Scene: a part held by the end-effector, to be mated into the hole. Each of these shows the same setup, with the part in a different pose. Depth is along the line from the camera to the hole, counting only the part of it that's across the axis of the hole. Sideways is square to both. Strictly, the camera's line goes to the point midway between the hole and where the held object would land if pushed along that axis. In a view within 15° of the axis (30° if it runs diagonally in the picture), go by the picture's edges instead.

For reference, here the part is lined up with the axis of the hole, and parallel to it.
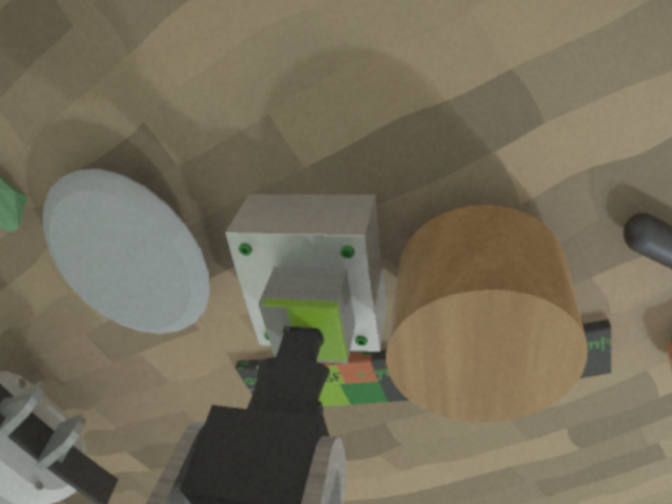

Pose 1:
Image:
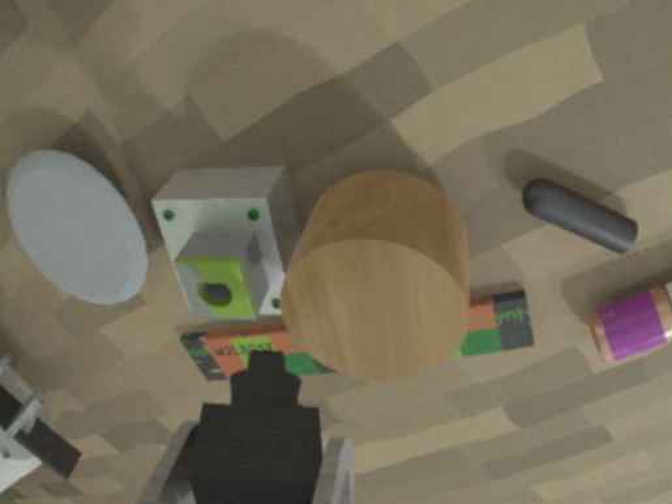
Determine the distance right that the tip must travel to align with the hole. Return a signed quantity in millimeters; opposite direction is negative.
-23
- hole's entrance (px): (214, 292)
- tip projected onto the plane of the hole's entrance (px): (279, 323)

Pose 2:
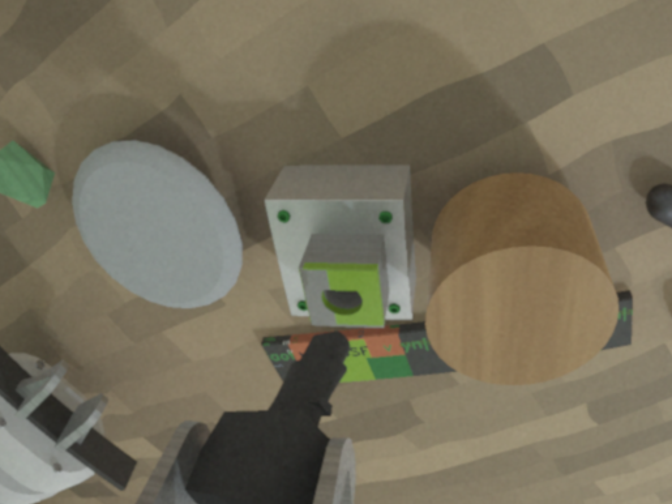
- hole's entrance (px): (341, 300)
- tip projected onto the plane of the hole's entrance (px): (340, 309)

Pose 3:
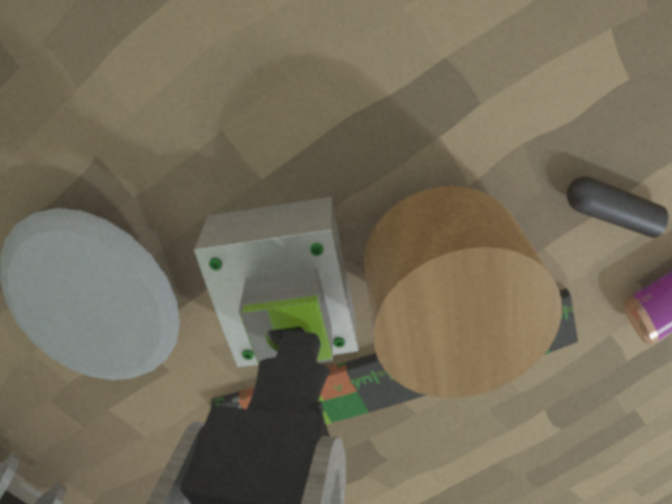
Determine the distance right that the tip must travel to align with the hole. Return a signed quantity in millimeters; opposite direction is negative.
-4
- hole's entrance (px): (286, 338)
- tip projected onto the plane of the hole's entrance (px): (302, 336)

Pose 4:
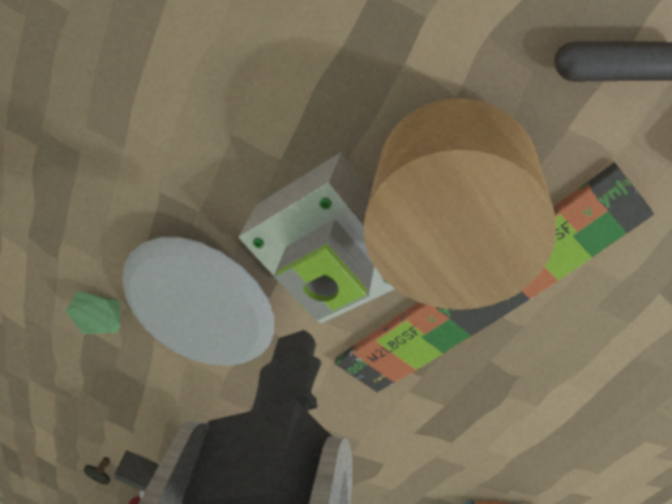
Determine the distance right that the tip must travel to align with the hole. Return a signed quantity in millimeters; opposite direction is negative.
2
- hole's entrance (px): (320, 287)
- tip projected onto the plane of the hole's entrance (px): (315, 281)

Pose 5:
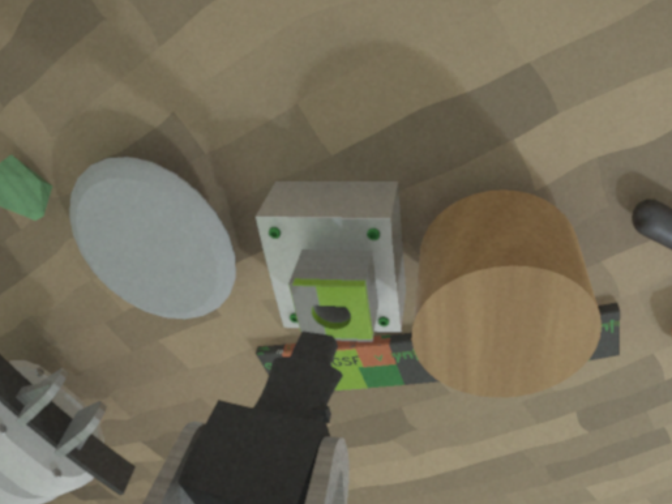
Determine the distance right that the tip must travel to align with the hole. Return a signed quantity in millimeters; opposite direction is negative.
1
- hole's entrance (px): (331, 314)
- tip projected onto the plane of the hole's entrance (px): (327, 311)

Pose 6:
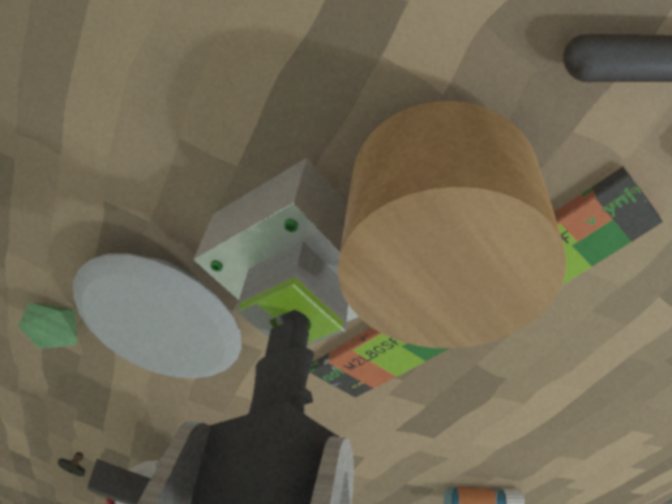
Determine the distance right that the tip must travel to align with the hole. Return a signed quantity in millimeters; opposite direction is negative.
0
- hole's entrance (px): (290, 322)
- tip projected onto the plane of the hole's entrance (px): (291, 322)

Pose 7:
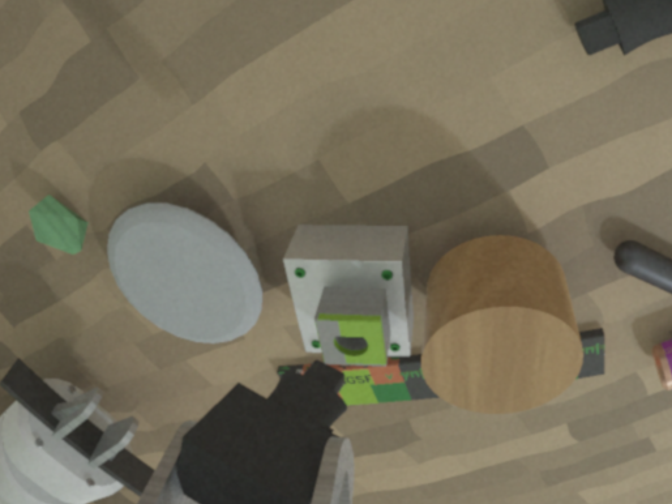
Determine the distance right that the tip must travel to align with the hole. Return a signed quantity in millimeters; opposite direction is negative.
5
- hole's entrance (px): (350, 344)
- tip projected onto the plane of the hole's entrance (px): (343, 312)
